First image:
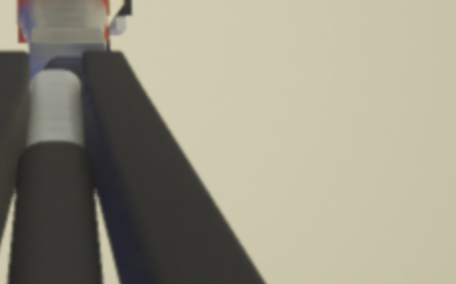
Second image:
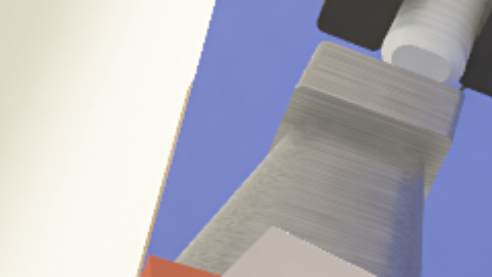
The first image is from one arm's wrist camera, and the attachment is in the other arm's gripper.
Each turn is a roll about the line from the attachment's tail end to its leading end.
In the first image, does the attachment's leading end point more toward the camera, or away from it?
Toward

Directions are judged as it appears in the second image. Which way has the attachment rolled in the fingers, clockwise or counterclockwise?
Counterclockwise

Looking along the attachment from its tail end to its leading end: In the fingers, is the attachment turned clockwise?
No
